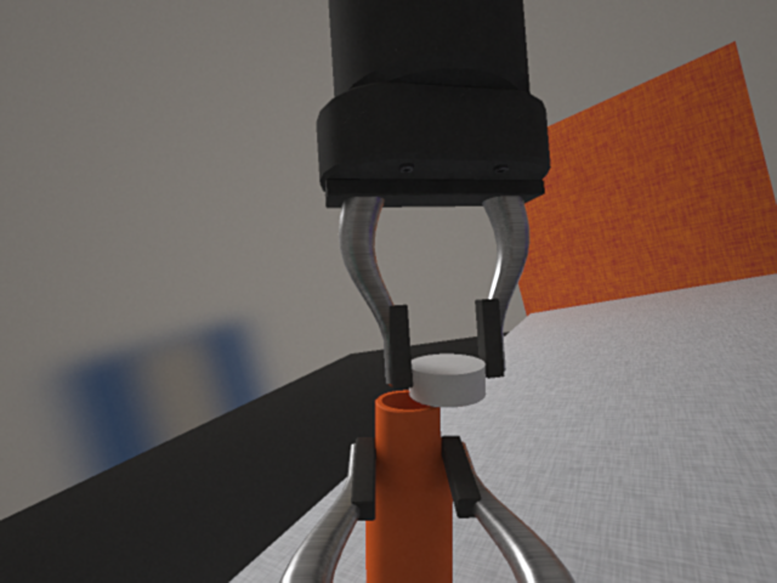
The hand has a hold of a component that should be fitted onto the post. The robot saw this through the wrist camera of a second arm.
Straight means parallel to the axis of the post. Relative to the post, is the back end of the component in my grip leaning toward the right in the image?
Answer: No

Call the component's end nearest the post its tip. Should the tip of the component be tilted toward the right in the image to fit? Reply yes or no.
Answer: no

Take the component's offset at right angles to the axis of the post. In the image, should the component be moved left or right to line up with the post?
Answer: Left

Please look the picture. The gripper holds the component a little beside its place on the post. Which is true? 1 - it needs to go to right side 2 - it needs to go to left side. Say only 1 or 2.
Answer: 2

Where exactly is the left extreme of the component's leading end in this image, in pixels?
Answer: [409, 393]

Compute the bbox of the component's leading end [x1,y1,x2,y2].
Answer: [409, 381, 485, 407]

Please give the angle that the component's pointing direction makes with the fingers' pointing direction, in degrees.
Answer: 5°

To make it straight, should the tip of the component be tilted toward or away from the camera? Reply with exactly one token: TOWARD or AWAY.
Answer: TOWARD

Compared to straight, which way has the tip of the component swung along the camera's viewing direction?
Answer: Away from the camera

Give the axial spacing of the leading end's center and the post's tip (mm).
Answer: 2 mm

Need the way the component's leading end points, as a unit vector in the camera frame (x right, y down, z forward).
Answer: [0.05, 1.00, 0.07]

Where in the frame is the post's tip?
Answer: [408, 400]

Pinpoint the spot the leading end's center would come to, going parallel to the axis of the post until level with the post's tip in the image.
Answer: [447, 397]

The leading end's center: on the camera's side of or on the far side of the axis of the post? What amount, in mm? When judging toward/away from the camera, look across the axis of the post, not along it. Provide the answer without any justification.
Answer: Far side, 4 mm

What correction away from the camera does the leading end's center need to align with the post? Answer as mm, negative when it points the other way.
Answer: -4

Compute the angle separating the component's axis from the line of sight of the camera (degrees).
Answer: 70°

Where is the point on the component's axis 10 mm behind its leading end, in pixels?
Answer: [446, 368]

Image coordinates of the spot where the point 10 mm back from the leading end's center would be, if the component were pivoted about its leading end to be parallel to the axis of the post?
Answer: [447, 368]

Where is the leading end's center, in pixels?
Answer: [447, 393]
